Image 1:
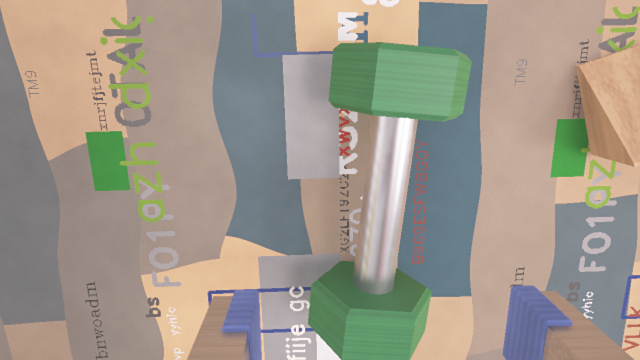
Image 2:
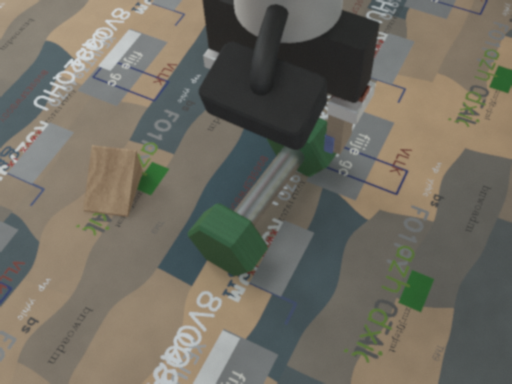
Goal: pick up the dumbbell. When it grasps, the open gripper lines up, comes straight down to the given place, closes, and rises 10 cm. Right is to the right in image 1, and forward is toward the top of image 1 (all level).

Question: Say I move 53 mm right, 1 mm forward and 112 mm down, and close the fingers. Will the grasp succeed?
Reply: No

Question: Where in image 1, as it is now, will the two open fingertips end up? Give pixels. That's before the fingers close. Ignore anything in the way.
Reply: (374, 206) and (506, 205)

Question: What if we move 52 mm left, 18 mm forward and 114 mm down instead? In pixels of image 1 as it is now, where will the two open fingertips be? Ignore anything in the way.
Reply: (187, 178) and (324, 177)

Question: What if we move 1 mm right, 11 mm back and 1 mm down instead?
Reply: (266, 353) and (503, 348)

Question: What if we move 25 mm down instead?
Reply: (268, 285) and (475, 282)

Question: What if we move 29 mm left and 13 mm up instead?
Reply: (150, 355) and (427, 350)

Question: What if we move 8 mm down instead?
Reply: (263, 311) and (494, 307)

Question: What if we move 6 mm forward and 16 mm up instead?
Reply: (253, 341) and (535, 336)

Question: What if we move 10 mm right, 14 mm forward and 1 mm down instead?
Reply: (292, 282) and (541, 278)
